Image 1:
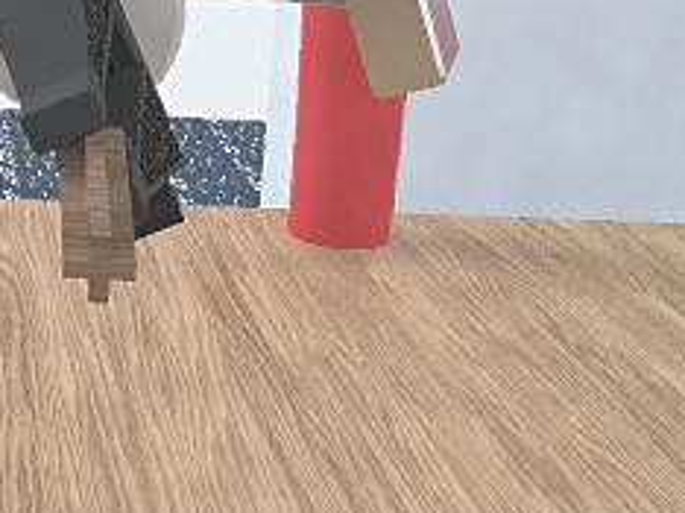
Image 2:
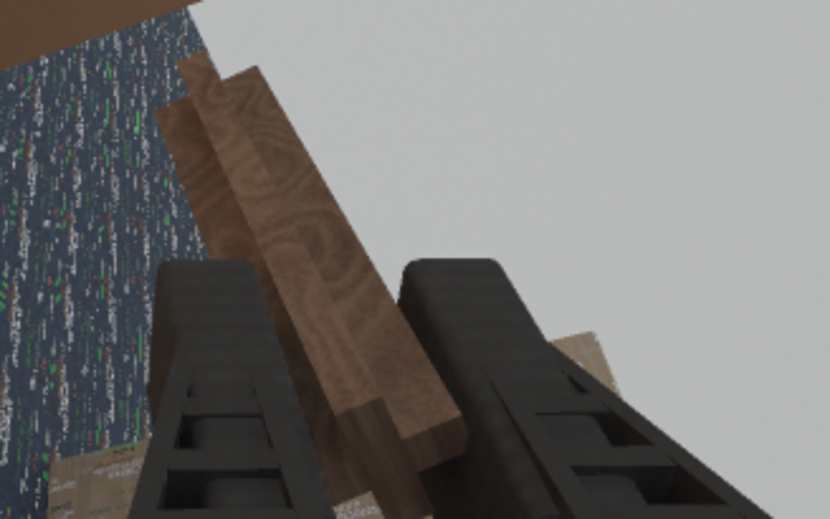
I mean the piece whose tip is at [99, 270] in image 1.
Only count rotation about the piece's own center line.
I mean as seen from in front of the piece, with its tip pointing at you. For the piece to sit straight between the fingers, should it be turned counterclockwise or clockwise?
counterclockwise
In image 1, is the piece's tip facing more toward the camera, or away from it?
toward
